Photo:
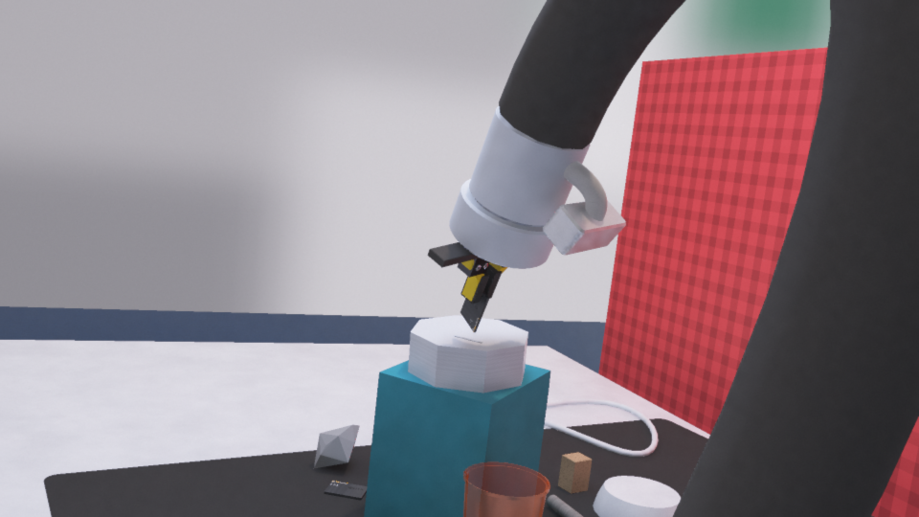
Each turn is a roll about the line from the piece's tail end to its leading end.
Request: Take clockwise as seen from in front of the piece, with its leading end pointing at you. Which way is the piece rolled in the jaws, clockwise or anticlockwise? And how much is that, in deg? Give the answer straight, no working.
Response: 19 degrees anticlockwise
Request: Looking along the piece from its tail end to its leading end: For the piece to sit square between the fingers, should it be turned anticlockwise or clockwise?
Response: anticlockwise
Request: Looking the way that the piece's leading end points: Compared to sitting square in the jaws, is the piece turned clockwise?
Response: yes
